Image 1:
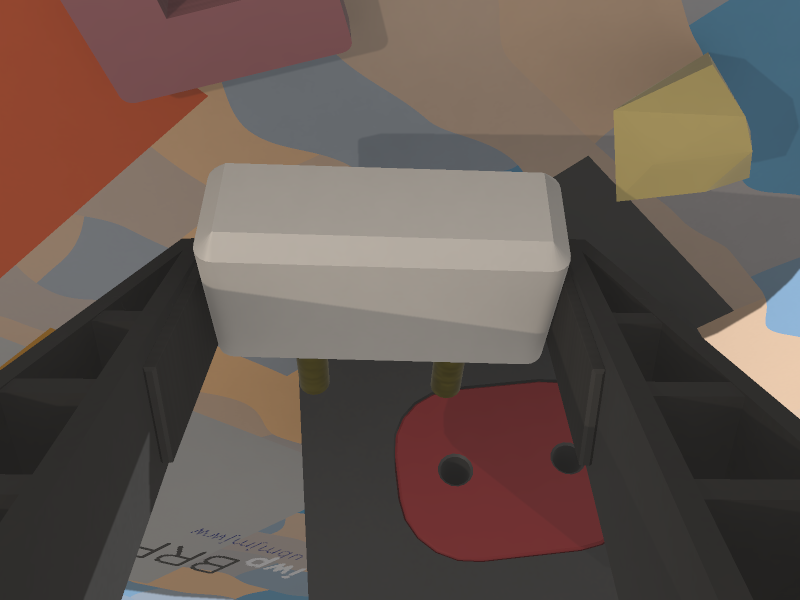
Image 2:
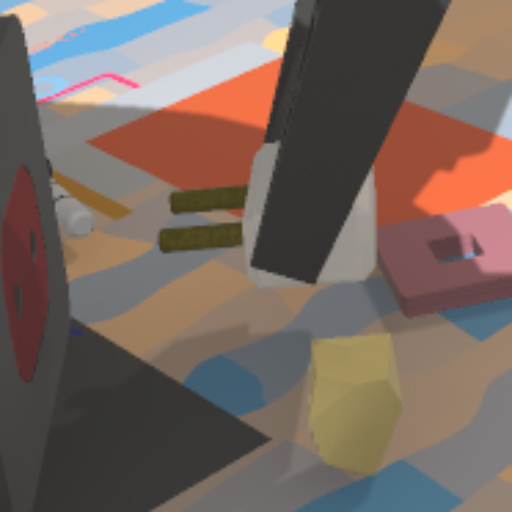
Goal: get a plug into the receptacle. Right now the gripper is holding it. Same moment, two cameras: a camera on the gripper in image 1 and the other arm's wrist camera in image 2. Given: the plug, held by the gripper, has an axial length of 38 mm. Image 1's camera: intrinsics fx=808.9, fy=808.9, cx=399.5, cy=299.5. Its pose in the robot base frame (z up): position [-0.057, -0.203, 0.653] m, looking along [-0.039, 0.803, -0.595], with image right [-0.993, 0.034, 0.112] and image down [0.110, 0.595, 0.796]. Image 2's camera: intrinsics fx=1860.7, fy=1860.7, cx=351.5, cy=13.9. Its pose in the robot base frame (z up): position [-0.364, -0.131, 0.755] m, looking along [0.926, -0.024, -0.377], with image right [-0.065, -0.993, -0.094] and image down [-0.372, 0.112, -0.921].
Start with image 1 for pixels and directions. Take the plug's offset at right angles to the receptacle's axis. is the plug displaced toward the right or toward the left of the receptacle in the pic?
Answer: toward the left

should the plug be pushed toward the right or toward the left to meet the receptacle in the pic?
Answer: toward the right

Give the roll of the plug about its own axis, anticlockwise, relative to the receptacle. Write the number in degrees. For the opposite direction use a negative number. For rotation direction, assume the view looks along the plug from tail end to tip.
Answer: -7

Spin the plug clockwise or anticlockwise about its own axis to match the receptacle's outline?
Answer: Anticlockwise

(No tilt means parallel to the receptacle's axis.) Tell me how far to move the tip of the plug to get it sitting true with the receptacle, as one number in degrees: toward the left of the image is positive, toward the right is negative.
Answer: -2°

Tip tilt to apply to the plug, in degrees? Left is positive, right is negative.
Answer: -2°

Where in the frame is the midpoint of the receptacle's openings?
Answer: (512, 463)

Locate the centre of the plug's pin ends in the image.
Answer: (380, 385)

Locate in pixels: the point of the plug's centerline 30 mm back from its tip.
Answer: (383, 252)

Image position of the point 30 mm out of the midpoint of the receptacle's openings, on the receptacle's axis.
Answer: (536, 368)

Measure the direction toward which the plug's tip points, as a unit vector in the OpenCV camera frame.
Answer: [-0.03, 0.60, 0.80]

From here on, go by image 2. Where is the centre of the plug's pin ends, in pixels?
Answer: (165, 221)

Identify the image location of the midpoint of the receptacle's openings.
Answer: (26, 271)

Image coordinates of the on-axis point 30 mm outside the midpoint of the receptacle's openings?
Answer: (198, 254)

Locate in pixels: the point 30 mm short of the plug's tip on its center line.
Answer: (327, 207)

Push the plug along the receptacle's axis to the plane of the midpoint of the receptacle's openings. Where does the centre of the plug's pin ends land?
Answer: (45, 233)

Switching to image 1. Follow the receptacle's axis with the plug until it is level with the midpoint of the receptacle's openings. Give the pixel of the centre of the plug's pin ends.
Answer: (382, 453)

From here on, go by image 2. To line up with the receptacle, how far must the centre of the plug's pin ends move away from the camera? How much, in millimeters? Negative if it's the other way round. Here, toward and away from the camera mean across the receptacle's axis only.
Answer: -20.7

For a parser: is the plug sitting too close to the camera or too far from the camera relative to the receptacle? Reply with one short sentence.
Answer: It is too far from the camera.
